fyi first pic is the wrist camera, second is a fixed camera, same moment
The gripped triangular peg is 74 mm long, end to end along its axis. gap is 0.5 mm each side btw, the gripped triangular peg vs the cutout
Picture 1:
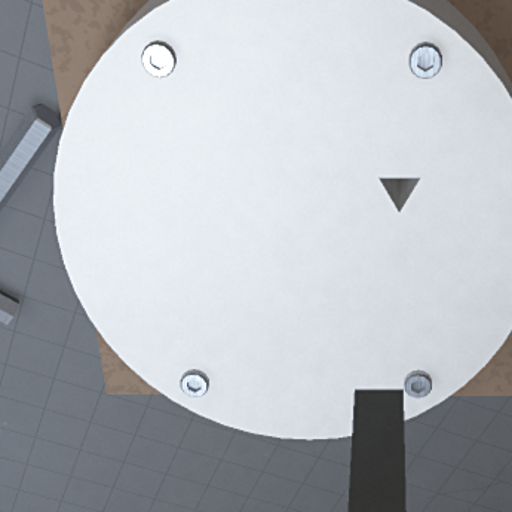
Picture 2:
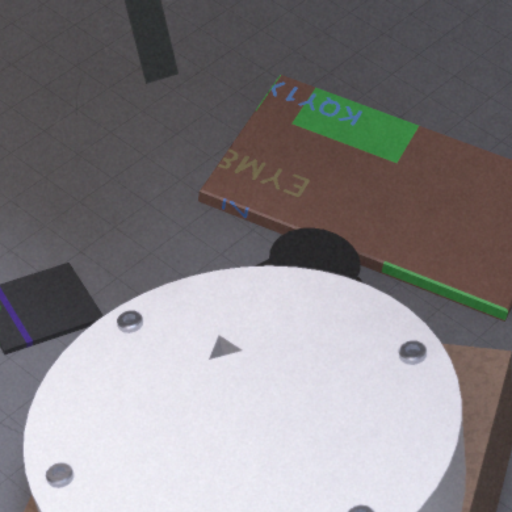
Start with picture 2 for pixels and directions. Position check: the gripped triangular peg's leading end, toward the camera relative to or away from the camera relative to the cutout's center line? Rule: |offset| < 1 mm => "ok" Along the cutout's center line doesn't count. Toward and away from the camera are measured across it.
Toward

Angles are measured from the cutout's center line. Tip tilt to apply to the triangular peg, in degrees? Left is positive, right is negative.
+2°

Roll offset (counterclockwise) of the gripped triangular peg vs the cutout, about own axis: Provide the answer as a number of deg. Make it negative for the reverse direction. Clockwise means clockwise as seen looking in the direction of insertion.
0

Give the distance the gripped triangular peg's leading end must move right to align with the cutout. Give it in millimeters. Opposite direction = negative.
1.8

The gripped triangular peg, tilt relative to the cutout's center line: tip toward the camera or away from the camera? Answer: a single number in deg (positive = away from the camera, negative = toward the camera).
-1
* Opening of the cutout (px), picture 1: (399, 189)
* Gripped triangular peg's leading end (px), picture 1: (379, 401)
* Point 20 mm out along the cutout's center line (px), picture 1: (400, 226)
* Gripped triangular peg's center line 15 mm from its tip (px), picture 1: (378, 454)
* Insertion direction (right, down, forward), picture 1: [0.00, -0.59, 0.81]
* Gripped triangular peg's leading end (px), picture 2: (160, 73)
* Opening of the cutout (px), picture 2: (223, 348)
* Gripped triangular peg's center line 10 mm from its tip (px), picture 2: (150, 35)
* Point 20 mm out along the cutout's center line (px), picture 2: (212, 290)
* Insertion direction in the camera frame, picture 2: [0.18, 0.68, 0.71]
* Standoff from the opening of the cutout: 87.6 mm
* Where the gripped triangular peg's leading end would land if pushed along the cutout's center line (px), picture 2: (218, 358)
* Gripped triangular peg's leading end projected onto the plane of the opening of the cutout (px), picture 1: (381, 188)

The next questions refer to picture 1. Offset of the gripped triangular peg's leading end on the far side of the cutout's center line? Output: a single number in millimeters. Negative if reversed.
-0.3

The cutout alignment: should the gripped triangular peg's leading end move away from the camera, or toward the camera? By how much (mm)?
0.3 mm away
